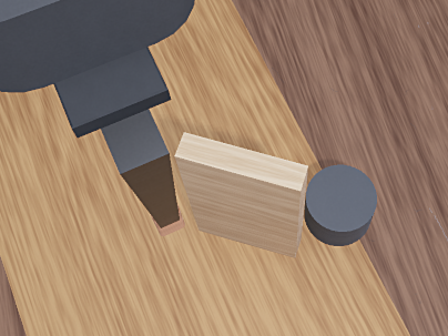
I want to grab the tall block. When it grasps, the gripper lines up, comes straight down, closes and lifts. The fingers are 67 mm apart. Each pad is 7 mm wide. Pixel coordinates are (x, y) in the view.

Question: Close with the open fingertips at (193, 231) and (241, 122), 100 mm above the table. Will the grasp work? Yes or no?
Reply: Yes
